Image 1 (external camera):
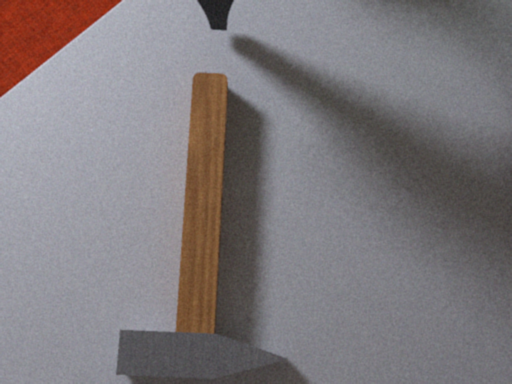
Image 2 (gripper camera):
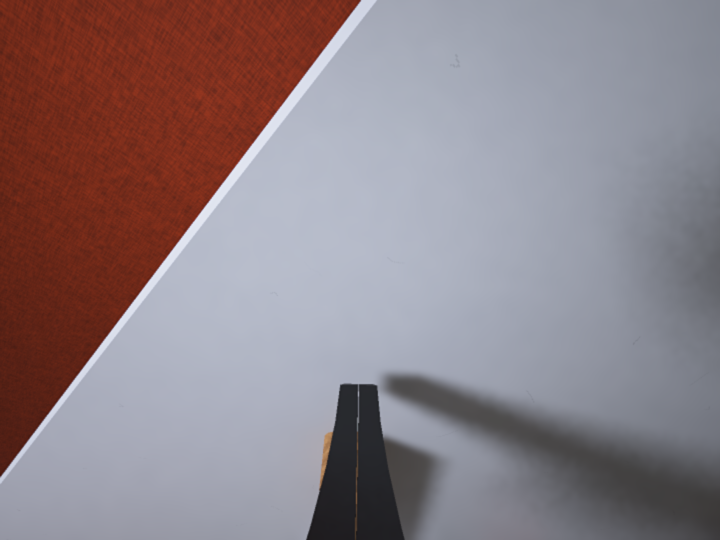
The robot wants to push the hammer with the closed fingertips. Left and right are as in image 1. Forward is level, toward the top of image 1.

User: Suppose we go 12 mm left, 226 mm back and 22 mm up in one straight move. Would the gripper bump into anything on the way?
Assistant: Yes.
